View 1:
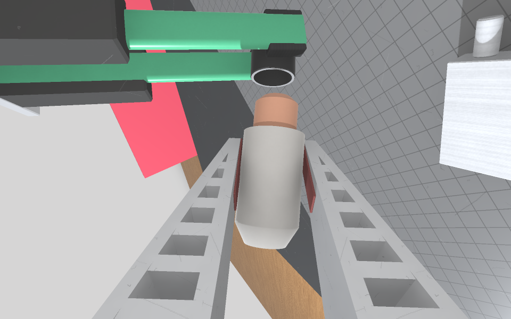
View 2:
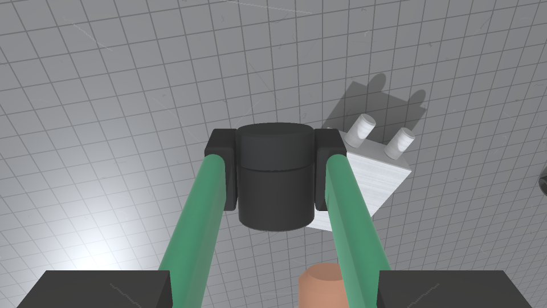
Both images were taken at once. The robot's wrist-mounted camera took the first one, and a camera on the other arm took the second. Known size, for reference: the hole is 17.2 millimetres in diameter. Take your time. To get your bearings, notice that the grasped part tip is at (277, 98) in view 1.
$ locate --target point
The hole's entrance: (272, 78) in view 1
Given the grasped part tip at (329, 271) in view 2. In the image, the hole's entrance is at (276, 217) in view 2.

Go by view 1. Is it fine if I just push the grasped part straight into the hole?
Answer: Not yet. Swing the grasped part's back end 4 degrees right, pivoting on its tip. Shift the grasped part 2.0 mm left and 13.8 mm to the far side. Then guide it straight in.
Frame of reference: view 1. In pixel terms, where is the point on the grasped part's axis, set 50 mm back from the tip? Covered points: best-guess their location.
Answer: (265, 231)
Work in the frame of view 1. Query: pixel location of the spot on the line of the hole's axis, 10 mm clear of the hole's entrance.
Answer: (272, 99)
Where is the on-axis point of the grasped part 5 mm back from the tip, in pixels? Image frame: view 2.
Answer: (328, 289)
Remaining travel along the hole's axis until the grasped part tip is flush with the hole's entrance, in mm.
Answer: 14.8 mm
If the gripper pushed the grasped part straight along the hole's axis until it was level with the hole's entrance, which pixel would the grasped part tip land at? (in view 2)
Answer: (329, 219)
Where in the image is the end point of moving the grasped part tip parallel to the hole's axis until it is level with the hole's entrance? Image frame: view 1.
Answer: (277, 62)
